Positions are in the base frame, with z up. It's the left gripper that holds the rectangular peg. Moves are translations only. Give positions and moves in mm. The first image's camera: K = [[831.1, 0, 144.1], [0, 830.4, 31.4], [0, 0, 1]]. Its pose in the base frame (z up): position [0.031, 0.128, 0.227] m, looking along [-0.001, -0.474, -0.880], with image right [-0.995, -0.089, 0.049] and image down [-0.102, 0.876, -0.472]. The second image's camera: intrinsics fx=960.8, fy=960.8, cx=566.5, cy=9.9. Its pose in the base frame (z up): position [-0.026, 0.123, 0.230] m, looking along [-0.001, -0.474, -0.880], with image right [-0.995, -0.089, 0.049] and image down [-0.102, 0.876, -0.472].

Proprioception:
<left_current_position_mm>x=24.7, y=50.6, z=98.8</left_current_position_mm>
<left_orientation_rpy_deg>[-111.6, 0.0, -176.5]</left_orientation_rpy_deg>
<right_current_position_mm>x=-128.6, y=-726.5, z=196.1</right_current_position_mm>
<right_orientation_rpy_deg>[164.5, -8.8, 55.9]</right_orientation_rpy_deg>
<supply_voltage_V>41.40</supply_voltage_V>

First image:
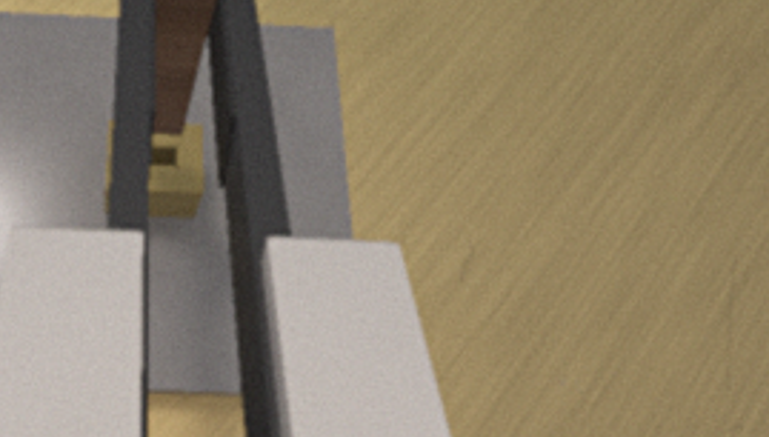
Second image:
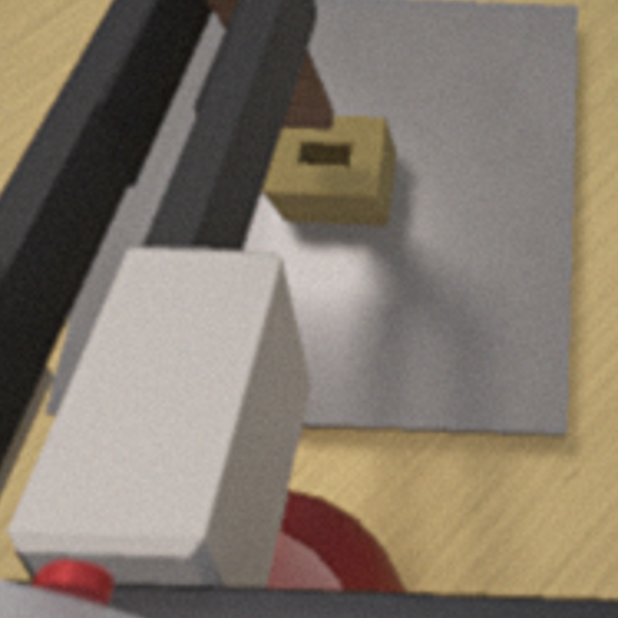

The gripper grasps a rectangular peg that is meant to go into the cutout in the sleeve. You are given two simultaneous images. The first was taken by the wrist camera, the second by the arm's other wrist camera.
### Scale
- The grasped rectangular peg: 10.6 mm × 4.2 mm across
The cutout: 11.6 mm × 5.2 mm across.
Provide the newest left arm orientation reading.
[-111.6, 0.0, -176.5]
